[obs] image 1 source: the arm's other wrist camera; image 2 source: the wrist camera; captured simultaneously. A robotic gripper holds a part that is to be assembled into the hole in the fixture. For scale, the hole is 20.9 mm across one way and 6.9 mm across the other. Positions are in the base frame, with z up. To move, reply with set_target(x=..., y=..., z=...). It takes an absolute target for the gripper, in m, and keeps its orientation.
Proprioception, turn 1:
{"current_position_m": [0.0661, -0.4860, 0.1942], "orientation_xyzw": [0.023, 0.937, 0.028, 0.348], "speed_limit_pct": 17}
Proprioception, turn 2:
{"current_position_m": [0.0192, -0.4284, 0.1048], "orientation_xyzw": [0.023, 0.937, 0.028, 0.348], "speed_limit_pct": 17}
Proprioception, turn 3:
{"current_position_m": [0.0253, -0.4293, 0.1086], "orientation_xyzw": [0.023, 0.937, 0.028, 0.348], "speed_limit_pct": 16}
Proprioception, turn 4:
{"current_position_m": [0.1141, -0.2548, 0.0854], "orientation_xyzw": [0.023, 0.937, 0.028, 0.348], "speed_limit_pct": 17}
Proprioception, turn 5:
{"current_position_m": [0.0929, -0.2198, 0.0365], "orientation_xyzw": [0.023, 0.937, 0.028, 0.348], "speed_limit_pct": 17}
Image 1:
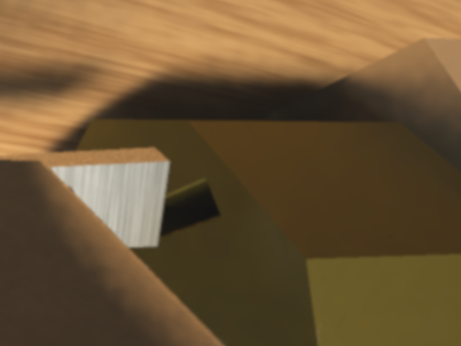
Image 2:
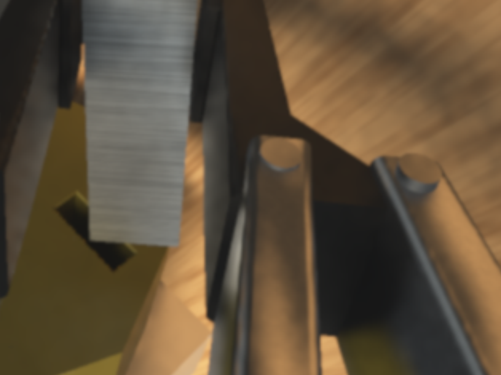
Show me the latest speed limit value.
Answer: 17%
